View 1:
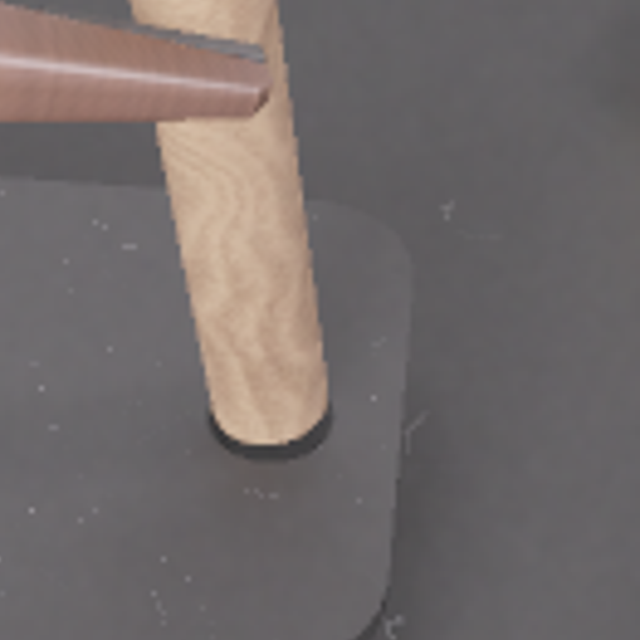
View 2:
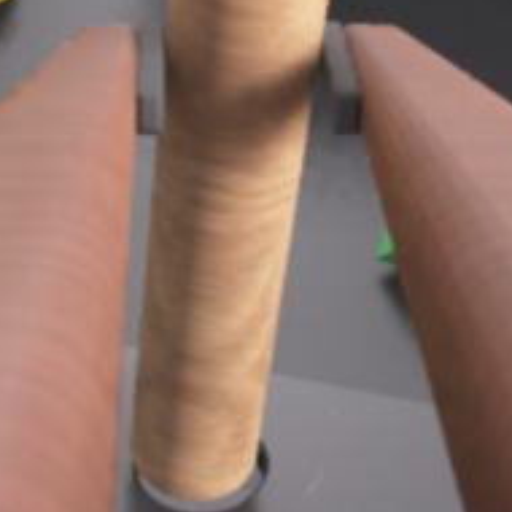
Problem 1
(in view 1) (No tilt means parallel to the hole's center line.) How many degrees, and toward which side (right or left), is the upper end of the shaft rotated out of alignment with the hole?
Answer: 7° to the left
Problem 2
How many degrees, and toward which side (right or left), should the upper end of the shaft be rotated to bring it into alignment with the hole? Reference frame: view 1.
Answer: 7° to the right
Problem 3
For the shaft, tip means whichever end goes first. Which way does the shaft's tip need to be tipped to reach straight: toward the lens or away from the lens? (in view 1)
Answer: Toward the lens, by 5°.
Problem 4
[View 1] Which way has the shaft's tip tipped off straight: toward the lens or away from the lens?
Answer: Away from the lens, by 5°.
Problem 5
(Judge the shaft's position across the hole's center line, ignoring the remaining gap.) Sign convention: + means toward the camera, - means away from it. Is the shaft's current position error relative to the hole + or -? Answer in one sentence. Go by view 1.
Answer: The error is -.
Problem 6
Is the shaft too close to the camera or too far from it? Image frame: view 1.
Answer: Too far
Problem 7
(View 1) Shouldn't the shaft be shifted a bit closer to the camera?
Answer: Yes
